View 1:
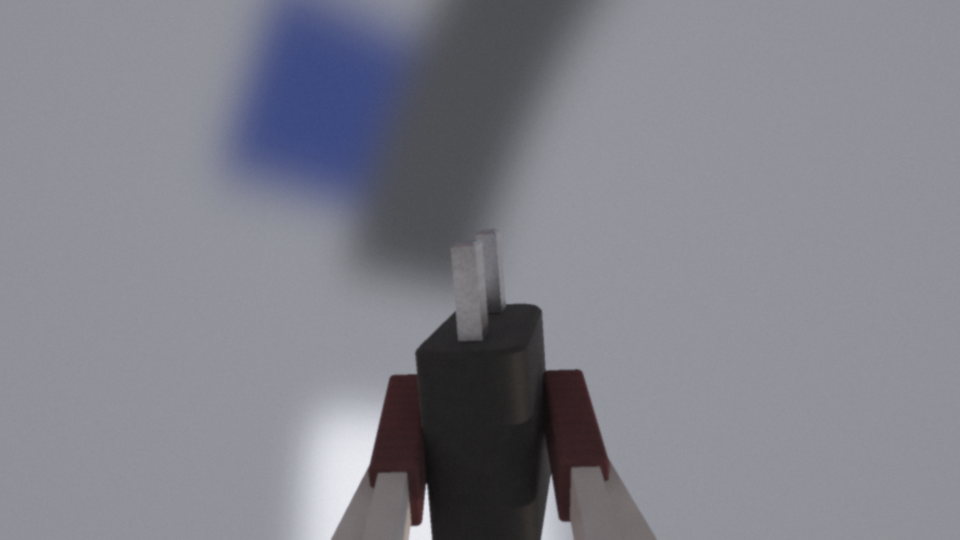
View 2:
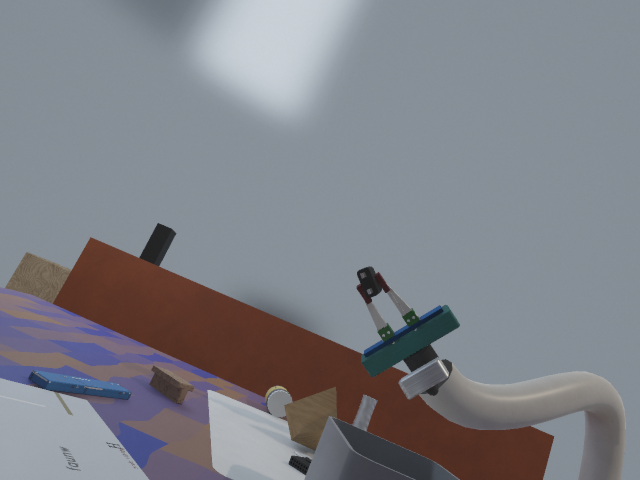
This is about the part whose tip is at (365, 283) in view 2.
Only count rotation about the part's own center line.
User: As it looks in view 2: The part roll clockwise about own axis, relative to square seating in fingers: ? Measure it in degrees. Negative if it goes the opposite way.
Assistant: 10.0
